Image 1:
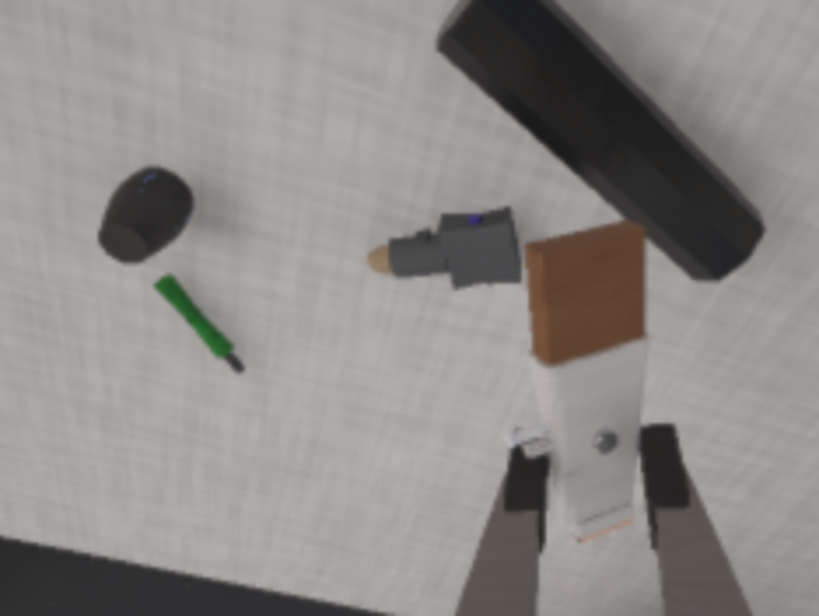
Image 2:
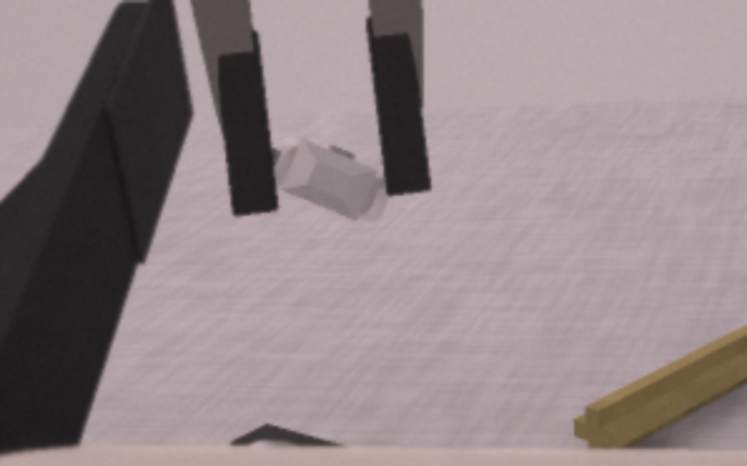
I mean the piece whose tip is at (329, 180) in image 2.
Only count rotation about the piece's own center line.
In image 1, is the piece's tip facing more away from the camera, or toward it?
away
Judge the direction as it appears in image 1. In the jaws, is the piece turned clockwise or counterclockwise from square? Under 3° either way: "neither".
counterclockwise
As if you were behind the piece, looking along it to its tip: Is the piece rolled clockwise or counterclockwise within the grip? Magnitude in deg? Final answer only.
30° counterclockwise
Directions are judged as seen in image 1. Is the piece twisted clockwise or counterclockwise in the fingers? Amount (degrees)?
30° counterclockwise
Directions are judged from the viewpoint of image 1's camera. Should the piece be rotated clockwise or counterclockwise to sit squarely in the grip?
clockwise
